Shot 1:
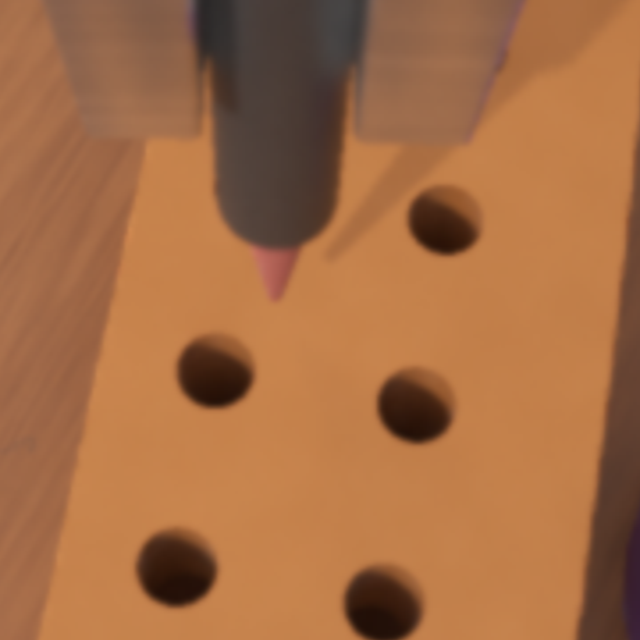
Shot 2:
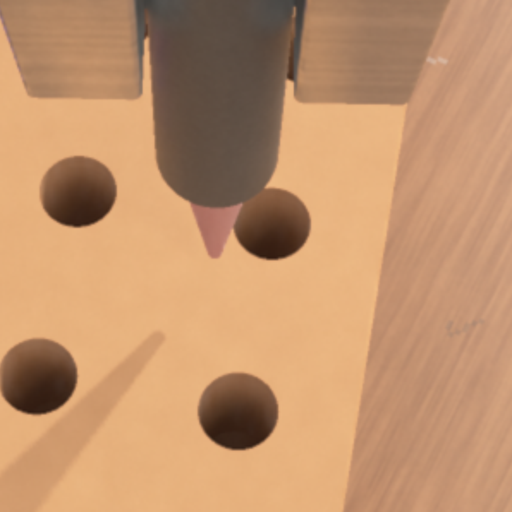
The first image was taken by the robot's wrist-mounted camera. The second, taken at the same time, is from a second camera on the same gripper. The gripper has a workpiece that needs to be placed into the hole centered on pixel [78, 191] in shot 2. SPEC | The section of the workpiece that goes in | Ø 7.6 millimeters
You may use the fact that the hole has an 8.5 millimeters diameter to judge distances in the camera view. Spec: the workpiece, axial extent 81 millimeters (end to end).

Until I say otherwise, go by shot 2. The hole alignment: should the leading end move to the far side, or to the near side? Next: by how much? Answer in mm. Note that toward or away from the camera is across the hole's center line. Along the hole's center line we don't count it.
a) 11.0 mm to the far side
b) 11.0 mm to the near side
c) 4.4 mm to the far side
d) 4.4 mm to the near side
a
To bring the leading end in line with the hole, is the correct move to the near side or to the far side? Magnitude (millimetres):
11.0 mm to the far side
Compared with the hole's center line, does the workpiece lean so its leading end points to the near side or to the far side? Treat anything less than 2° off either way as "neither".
neither
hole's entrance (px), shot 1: [416, 405]
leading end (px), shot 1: [275, 294]
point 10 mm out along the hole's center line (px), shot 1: [425, 376]
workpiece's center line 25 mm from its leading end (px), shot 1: [277, 197]
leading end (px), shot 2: [214, 252]
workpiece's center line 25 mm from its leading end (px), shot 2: [216, 155]
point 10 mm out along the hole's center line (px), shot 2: [71, 154]
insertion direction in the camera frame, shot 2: [0.01, 0.32, 0.95]
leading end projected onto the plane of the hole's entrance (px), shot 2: [214, 274]
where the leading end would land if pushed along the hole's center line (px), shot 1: [274, 317]
